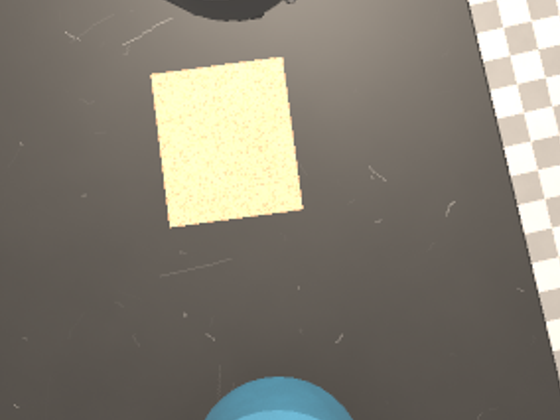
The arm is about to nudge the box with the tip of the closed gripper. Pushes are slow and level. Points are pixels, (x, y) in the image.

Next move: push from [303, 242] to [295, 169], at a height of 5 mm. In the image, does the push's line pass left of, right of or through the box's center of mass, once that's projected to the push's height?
Right of it

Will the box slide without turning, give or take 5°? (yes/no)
no
